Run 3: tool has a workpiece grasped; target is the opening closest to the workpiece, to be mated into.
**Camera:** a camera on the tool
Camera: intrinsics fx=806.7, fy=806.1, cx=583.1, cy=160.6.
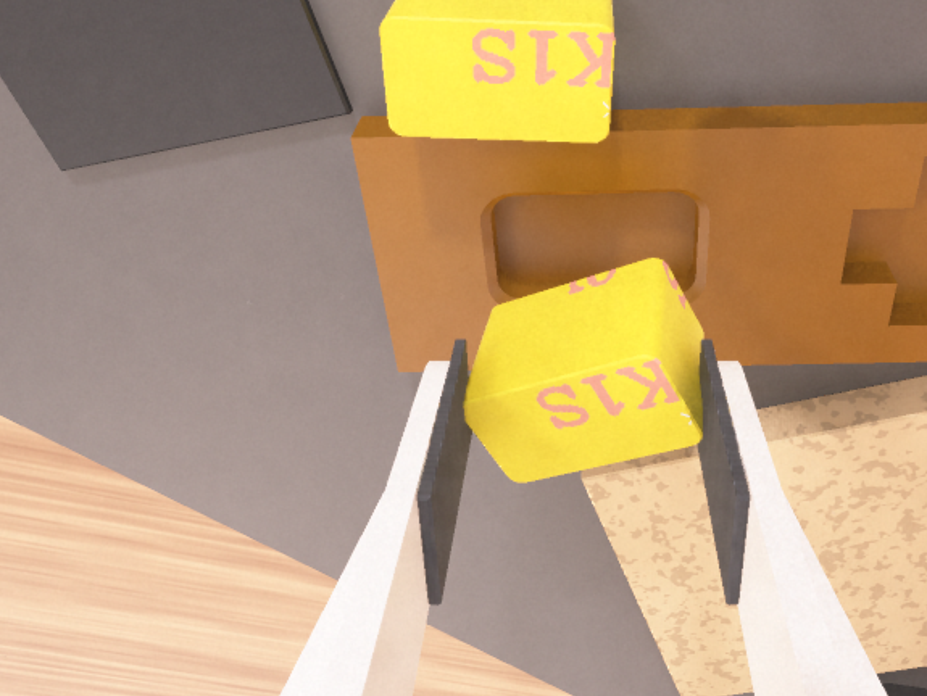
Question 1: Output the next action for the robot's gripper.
Swing the workpiece's back end 7.3° right, pivoting on its leading end. Twist it 24.8° clockwise, as seen from its back end. Move the workpiece 3 mm towards the camera. Then slide it straight in.

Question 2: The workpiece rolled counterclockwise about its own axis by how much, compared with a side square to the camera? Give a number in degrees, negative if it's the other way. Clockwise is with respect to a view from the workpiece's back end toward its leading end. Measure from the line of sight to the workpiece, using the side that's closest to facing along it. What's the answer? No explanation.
+33.5

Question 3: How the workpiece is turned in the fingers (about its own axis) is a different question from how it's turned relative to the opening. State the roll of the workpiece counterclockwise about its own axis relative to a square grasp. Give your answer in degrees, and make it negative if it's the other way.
+26.6
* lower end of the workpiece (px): x=595, y=322
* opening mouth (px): x=595, y=253
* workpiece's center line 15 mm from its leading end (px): x=586, y=378
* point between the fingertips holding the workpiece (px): x=583, y=385
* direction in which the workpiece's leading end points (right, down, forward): [0.13, -0.51, 0.85]
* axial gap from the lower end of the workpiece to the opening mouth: 18 mm
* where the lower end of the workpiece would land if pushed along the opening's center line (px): x=595, y=264
